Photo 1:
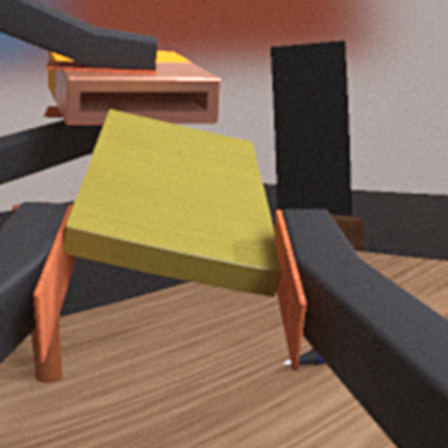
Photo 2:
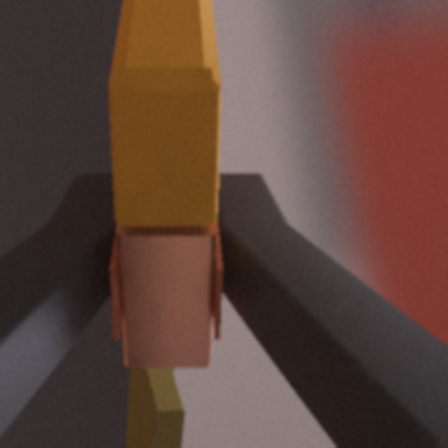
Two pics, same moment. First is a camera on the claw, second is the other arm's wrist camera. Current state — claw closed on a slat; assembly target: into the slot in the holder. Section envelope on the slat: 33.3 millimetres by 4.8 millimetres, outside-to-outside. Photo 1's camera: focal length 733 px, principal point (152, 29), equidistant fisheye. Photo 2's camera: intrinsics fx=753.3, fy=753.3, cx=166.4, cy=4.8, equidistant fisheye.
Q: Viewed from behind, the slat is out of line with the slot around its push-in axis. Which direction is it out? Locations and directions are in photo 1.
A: Clockwise
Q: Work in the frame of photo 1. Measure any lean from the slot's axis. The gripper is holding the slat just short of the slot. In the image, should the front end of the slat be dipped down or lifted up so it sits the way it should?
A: down
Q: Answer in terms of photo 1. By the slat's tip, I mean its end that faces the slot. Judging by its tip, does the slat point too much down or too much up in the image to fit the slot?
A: up
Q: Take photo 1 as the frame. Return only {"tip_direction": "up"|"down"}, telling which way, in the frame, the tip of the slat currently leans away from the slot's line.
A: {"tip_direction": "up"}
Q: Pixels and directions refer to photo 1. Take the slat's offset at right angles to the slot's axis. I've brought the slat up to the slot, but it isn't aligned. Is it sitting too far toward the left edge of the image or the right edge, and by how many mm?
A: The right edge, 2 mm
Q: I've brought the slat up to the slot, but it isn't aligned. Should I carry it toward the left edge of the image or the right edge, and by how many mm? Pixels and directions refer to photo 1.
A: The left edge, 2 mm
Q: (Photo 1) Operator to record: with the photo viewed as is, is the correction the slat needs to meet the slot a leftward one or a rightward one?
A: Leftward
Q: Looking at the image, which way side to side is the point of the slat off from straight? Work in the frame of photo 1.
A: Right
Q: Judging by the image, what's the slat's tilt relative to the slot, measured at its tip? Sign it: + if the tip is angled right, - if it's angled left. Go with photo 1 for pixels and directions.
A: 17°
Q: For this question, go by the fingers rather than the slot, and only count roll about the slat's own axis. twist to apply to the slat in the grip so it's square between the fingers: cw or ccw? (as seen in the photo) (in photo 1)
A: ccw
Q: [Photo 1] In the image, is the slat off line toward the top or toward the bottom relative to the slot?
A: Toward the bottom
